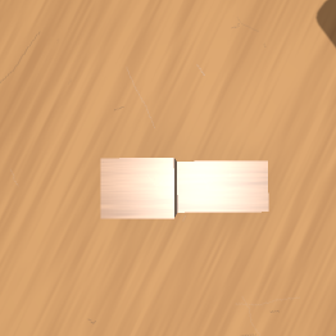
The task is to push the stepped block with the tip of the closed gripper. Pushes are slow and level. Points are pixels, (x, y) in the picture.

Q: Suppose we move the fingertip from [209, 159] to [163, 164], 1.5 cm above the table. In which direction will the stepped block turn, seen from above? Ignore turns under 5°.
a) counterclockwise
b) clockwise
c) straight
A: a
